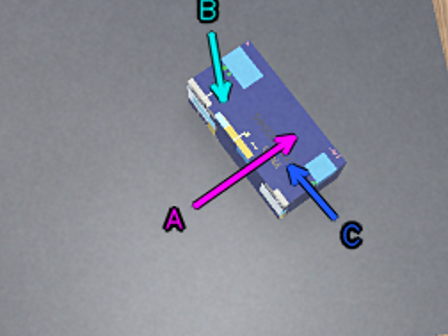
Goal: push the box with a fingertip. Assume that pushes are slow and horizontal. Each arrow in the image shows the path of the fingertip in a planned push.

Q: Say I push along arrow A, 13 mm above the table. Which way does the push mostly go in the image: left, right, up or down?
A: right

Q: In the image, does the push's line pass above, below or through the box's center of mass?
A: Below it

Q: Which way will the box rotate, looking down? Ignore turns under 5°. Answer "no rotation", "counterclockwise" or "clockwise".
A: counterclockwise
